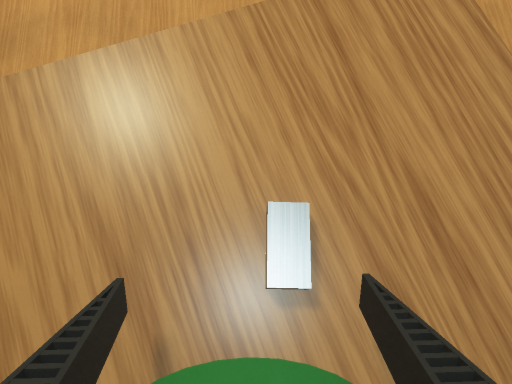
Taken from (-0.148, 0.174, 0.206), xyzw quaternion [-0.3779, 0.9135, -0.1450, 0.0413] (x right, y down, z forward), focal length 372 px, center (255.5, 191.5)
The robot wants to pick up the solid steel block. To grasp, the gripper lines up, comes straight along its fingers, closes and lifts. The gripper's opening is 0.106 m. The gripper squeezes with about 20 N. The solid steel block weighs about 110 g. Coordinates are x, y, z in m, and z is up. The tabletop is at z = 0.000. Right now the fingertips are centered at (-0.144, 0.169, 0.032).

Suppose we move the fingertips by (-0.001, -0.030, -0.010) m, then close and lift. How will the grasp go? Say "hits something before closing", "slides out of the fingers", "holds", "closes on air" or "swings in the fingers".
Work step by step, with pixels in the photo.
Open fingertips: (181, 251) and (393, 248)
Their height above the table: 0.022 m
Way in: clear.
Between the pads: nothing. They close 0.003 m short of it.
Answer: closes on air

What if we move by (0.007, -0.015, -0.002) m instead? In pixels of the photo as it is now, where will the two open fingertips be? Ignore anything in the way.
(143, 260) and (369, 256)

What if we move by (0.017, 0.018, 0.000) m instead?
(68, 297) and (306, 293)
